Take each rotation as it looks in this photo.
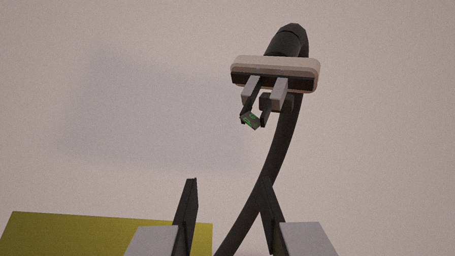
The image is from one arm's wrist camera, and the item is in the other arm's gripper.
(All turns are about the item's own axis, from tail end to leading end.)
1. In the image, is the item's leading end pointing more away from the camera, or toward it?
Toward
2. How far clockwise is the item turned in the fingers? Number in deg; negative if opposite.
30
